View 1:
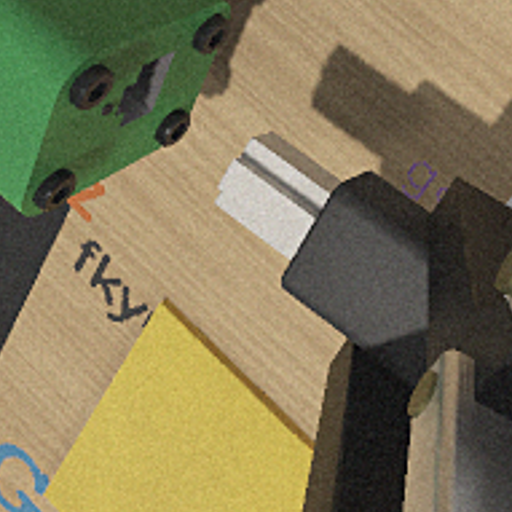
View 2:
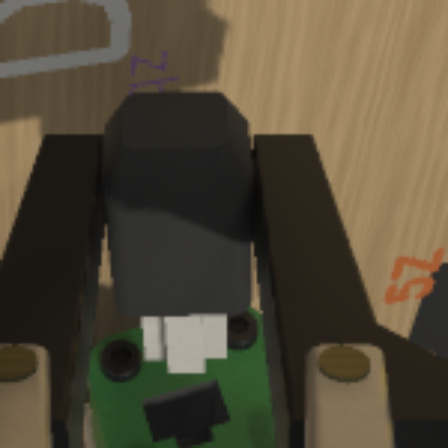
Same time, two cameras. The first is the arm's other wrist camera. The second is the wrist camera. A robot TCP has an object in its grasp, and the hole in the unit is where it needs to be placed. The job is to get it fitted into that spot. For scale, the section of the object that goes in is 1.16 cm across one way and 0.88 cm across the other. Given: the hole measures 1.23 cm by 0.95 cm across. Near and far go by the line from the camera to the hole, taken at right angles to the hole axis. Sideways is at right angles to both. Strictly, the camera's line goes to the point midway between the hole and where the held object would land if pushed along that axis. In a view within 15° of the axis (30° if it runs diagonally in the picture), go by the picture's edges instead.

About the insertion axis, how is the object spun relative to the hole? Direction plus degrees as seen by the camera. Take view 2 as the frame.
CW 16.6°

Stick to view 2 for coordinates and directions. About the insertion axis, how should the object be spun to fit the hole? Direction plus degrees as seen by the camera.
CCW 16.6°

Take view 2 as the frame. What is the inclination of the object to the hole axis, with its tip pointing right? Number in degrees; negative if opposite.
2.1

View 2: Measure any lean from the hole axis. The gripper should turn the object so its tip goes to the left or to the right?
So the tip goes to the left.
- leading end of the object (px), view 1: (242,166)
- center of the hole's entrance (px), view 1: (147,89)
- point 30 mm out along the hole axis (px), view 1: (299,211)
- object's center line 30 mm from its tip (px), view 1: (408,288)
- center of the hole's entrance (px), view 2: (185,410)
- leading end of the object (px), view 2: (186,339)
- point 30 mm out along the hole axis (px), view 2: (187,294)
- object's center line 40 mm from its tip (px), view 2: (176,151)
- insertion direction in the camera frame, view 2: [0.00, 0.78, 0.62]
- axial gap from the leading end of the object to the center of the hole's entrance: 19 mm
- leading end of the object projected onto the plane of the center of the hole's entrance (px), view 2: (185,411)
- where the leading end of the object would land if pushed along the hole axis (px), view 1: (146,89)
